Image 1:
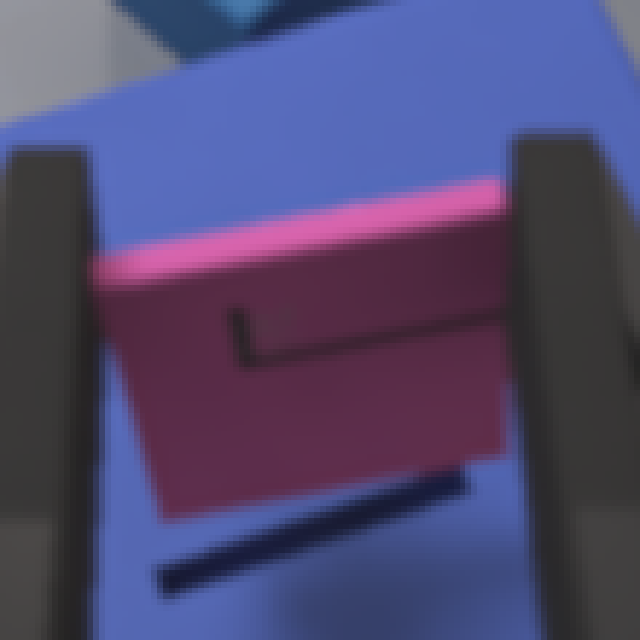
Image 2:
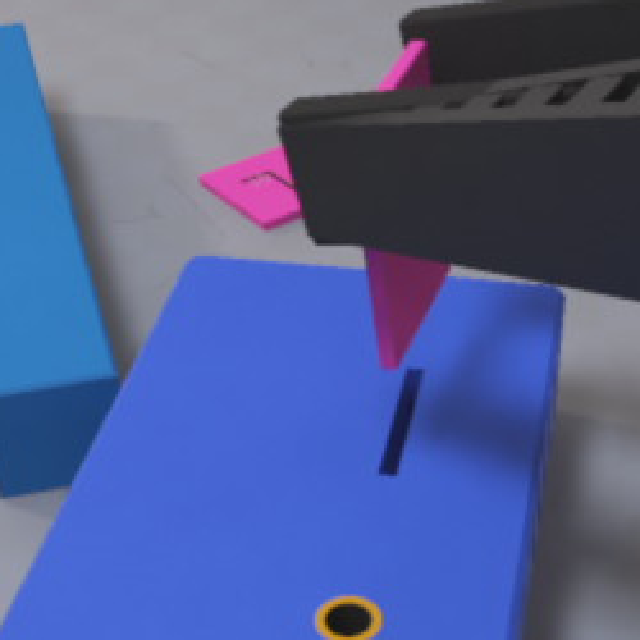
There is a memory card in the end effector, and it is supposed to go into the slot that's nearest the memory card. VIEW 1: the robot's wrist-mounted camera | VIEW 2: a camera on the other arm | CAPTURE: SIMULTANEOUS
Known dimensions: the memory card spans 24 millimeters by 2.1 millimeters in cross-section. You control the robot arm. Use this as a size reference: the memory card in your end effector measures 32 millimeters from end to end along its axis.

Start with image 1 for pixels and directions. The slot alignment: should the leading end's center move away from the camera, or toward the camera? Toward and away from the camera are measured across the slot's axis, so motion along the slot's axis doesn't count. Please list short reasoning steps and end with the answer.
Image 1: leading end at [333, 477], slot at [313, 530]
Image 2: leading end at [417, 318], slot at [402, 419]
Let g be the gap along the axis, d the offset away from image 1's camera, and s the offset to the right in image 1
s ≈ 1.7 mm
In image 1 it looks 3.3 mm out along the axis: 0.29 g + 0.96 d - 0.02 s = 3.3
In image 2 it looks 13.2 mm out along the axis: 0.8 g + 0.24 d + 0.56 s = 13.2
Solving: g = 15.7 mm, d = -1.3 mm
So: away

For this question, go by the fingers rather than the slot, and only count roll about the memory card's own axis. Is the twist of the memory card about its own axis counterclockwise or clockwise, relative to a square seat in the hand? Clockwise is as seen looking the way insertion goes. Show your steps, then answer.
Across its leading end, its midline runs from [159, 511] to [506, 443]
Square in the fingers, that would run from [157, 485] to [511, 469]
So it's rolled about 9° counterclockwise
So: counterclockwise

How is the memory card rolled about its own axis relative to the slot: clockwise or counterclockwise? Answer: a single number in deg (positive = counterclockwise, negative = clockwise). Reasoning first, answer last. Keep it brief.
Across its leading end, its midline runs from [159, 511] to [506, 443]
Matched to the slot, that would run from [165, 535] to [498, 420]
So it's rolled about 8° clockwise
So: -8

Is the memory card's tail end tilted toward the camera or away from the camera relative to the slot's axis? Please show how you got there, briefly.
If it were straight, the memory card would be seen about 18° from end-on
It's seen about 25° from end-on
Its tail end leans 25 - 18 = 7° away from the camera, so its leading end points toward the camera
So: away

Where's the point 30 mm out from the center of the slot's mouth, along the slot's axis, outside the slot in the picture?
[298, 386]

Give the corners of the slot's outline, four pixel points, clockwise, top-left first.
[151, 568], [461, 461], [474, 492], [162, 601]

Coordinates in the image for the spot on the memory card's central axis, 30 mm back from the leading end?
[300, 250]

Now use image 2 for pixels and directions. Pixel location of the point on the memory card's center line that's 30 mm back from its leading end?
[389, 100]

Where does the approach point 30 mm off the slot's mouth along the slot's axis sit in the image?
[403, 225]

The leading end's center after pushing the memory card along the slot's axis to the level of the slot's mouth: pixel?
[415, 414]

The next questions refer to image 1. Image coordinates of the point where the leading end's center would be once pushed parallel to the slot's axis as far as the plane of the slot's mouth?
[338, 546]

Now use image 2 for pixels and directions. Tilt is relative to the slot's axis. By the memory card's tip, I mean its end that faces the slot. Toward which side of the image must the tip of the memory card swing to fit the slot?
Left

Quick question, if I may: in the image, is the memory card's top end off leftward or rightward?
It is off 7° leftward.

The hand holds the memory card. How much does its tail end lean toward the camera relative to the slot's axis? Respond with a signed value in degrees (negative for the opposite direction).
-1
